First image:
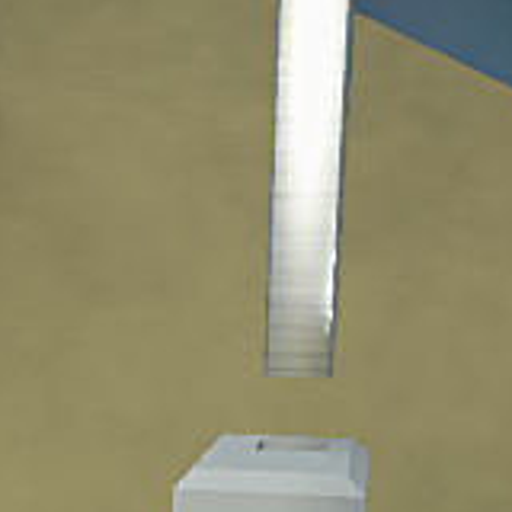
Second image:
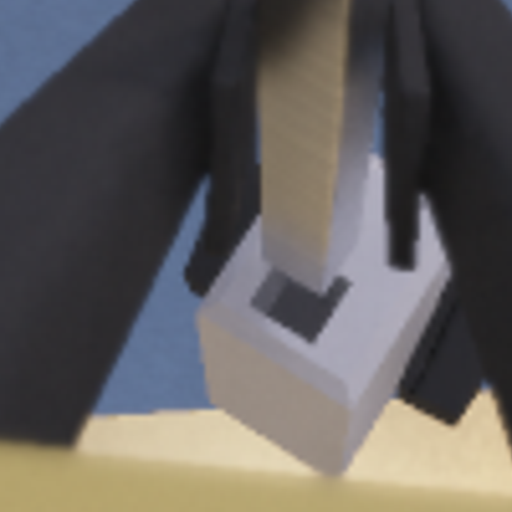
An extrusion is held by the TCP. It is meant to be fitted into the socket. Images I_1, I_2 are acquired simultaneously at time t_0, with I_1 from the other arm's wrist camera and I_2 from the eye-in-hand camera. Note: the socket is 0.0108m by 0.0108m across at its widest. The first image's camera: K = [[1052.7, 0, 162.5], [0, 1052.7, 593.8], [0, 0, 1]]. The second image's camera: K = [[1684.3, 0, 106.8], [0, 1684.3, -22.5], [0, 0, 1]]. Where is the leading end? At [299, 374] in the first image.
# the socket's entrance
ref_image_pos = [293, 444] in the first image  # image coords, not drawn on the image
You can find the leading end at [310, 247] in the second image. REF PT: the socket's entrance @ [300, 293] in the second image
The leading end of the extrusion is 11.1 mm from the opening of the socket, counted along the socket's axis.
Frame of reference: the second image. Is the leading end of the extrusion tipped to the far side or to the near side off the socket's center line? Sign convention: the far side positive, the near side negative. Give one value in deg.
0
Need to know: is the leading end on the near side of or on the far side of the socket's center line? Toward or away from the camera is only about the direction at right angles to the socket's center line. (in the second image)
Far side
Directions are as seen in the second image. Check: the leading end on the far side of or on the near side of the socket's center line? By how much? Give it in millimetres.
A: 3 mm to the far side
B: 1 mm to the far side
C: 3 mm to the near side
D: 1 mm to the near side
A
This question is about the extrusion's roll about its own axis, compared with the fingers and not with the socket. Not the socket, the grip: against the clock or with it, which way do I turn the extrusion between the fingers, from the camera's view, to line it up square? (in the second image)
against
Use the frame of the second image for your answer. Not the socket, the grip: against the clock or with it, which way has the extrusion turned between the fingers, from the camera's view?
with
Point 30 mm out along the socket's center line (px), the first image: [302, 240]
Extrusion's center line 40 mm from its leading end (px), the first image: [313, 78]
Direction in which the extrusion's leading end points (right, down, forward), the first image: [-0.01, 0.95, 0.31]
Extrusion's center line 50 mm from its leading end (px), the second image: [319, 108]
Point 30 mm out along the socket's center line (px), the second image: [303, 226]
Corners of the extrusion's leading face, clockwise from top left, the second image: [298, 199], [360, 237], [322, 297], [259, 258]
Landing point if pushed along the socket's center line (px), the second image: [308, 271]
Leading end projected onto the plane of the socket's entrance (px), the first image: [296, 448]
